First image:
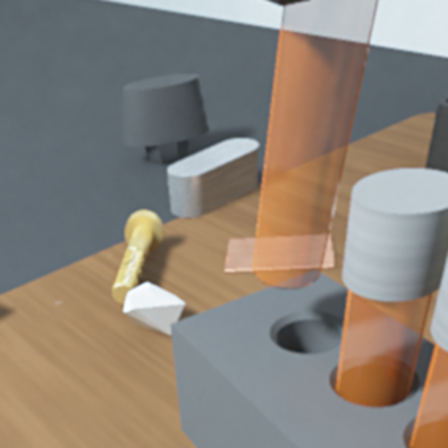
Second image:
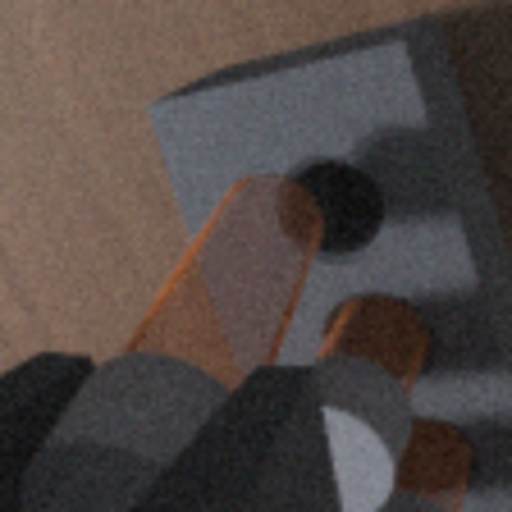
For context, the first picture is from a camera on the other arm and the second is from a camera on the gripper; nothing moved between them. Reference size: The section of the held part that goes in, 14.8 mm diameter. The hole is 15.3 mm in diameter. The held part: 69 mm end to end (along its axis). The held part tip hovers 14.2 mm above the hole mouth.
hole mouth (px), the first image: (309, 331)
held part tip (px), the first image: (285, 272)
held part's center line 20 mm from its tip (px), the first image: (301, 177)
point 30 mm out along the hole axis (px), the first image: (320, 198)
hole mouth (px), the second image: (333, 211)
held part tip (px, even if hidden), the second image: (272, 219)
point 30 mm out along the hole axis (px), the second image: (278, 281)
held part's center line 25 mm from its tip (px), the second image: (232, 299)
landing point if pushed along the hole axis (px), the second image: (299, 191)
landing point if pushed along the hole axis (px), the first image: (283, 329)
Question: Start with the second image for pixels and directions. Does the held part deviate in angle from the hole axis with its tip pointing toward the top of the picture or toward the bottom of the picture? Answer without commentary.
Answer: up
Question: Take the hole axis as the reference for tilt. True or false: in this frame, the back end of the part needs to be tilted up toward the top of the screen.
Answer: True
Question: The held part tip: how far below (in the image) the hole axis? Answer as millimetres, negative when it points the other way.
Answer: -3
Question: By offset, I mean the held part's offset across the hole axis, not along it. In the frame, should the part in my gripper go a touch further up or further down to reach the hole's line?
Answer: down
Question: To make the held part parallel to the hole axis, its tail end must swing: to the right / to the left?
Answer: left
